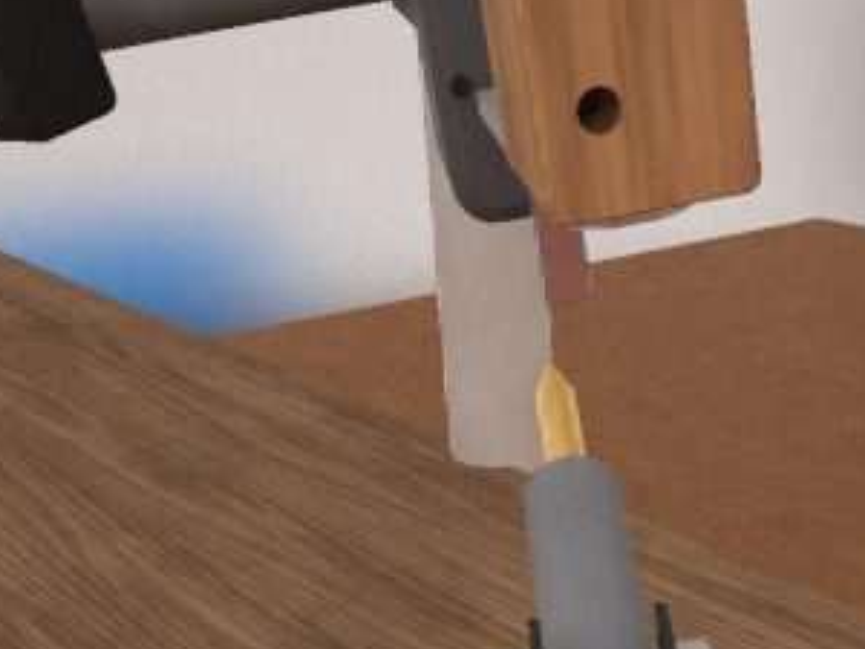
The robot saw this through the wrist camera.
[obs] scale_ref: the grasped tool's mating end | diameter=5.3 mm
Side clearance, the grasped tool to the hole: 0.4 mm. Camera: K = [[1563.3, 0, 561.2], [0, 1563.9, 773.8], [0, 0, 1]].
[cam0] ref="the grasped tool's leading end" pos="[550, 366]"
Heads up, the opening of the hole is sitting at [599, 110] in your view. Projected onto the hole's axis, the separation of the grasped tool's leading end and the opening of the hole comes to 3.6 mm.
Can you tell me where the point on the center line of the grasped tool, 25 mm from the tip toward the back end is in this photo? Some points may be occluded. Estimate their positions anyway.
[567, 468]
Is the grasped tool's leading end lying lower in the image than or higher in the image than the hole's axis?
Lower
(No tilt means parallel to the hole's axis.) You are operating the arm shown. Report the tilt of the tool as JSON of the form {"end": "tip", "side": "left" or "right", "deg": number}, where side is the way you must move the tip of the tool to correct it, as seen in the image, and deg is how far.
{"end": "tip", "side": "left", "deg": 1.8}
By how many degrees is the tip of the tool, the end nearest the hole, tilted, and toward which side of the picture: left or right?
1.8° to the right
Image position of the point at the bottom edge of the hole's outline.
[599, 135]
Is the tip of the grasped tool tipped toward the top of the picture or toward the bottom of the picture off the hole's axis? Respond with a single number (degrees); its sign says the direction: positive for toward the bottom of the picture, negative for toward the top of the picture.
-17.1
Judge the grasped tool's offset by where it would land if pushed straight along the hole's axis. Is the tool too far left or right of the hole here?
left
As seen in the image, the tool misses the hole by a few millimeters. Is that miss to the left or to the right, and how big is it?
To the left, 7.1 mm
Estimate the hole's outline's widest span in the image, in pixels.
49 px
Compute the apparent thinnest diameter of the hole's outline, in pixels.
45 px
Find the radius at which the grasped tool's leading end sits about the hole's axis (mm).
33.2 mm
